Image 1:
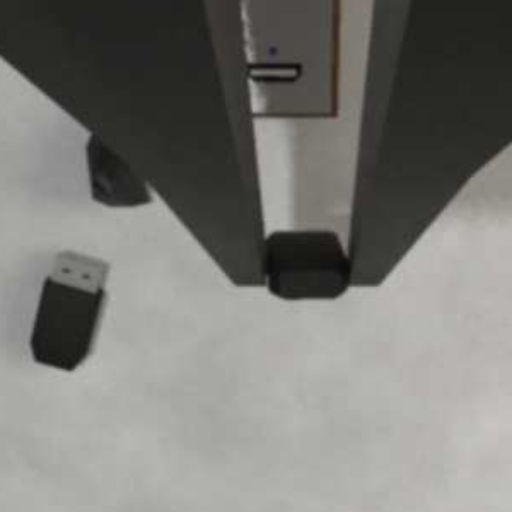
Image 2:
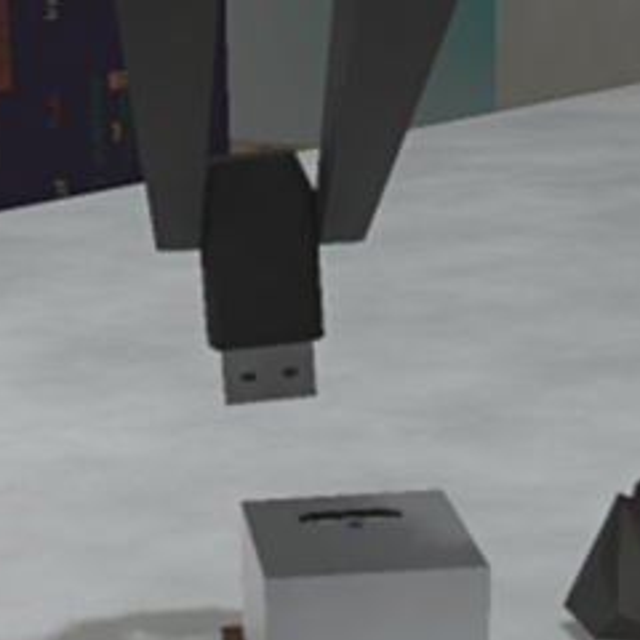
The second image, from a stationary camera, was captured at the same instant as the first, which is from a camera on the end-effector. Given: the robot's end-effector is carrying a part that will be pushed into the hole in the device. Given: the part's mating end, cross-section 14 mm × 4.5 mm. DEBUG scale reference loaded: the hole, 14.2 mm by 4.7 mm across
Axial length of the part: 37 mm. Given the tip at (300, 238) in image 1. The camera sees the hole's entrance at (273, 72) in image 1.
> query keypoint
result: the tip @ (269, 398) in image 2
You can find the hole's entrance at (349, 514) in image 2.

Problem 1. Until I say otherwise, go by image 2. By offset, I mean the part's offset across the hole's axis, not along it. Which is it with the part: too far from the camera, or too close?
Too far from the camera, 39.5 mm.
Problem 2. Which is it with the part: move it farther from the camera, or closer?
Move it closer to the camera, 39.5 mm.
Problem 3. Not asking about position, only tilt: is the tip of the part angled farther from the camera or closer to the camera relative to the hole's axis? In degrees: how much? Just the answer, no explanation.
0°
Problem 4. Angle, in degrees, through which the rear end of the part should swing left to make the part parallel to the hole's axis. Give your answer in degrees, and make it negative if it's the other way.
-3
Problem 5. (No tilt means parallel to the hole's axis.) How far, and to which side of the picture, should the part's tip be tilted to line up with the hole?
3° to the left
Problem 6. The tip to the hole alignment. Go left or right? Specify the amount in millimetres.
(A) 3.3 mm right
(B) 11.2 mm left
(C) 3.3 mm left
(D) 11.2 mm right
D
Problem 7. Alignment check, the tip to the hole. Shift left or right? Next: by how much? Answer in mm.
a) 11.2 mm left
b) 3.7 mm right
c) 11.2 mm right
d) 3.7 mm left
c
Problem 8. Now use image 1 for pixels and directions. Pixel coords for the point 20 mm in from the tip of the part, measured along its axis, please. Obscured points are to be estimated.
(305, 261)
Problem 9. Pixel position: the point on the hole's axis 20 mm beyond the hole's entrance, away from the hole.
(270, 76)
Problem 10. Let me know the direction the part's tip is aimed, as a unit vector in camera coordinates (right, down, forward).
[-0.06, -0.31, 0.95]
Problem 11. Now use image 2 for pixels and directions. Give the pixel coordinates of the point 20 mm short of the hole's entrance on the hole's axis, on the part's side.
(347, 372)
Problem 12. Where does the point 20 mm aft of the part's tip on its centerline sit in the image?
(260, 269)
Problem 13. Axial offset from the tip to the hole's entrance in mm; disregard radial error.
6.9 mm
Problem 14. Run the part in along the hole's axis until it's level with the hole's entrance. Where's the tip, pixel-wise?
(270, 442)
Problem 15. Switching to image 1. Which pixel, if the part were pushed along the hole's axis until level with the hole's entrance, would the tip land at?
(300, 231)
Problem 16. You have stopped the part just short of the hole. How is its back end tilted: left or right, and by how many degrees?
Right, 3°
